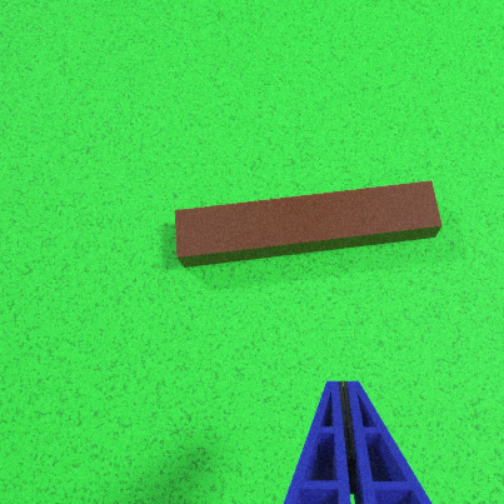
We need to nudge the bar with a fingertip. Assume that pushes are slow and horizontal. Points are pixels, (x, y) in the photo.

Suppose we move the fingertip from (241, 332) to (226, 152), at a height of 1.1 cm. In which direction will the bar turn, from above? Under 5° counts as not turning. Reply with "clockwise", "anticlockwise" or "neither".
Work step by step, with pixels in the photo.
In the photo, it goes mostly up.
The center of mass is at (307, 224).
The push's line passes left of the center of mass.
Pushing up, left of the center of mass, turns it clockwise.
Answer: clockwise
